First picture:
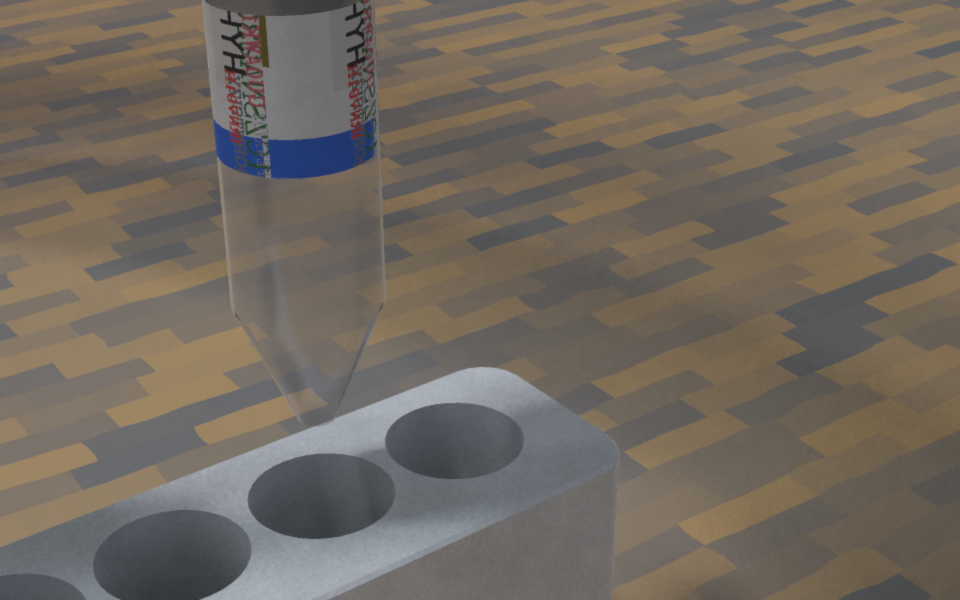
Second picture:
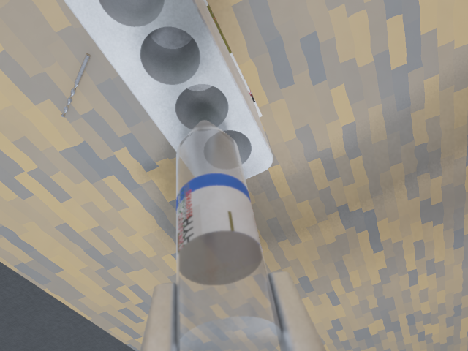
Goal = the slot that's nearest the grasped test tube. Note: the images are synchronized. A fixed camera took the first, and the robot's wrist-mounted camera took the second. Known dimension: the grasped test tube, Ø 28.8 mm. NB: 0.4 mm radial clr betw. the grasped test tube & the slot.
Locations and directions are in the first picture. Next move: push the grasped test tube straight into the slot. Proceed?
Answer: Yes. It's lined up and straight, so push it straight in.
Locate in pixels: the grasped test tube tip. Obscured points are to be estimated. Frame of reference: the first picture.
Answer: [316, 416]
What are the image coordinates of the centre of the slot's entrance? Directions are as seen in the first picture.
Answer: [321, 494]
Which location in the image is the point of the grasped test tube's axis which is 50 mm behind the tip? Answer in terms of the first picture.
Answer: [300, 180]
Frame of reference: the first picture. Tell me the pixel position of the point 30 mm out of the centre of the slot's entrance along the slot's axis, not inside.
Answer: [314, 364]
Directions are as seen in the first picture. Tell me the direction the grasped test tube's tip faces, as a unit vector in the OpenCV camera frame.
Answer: [0.01, 0.88, 0.47]
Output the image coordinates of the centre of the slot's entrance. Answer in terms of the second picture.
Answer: [202, 108]
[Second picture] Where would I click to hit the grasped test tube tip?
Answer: [204, 126]
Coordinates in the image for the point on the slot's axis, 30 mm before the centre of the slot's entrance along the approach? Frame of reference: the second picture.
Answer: [205, 138]
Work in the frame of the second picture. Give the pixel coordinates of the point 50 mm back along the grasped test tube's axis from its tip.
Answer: [211, 190]
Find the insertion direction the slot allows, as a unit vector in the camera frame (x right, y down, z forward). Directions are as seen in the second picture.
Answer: [-0.13, -0.64, 0.76]
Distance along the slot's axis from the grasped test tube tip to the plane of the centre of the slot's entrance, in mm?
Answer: 18 mm
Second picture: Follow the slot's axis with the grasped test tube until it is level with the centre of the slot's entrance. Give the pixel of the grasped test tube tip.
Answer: [202, 108]
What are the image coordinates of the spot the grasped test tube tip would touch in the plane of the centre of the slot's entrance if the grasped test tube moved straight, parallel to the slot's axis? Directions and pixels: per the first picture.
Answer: [321, 494]
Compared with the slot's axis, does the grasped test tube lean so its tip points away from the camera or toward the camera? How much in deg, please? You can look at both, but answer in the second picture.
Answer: 0°
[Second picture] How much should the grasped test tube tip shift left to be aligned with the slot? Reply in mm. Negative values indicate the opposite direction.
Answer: 0
